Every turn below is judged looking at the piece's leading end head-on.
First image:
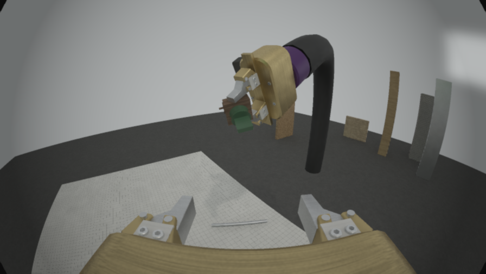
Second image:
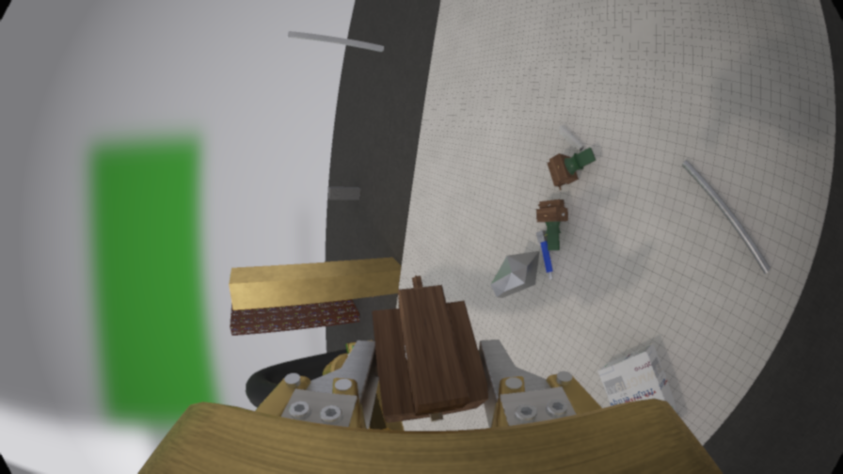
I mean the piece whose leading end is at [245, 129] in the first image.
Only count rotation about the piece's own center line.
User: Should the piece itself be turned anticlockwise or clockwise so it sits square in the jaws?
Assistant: Anticlockwise
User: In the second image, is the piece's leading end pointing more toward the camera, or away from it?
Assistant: Away
